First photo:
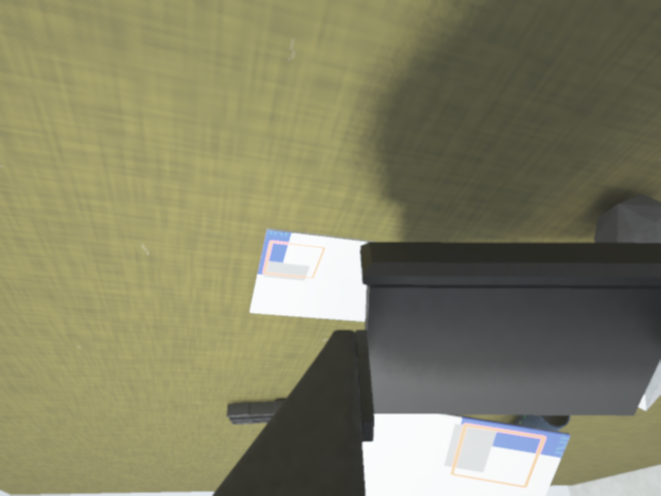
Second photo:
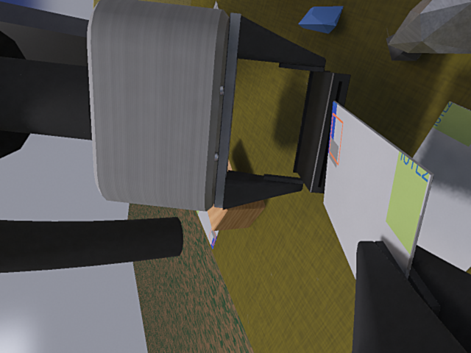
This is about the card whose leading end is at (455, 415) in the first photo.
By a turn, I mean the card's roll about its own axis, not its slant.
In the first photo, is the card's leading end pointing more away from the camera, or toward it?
toward

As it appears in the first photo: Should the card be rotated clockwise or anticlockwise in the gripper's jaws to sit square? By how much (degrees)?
0 degrees
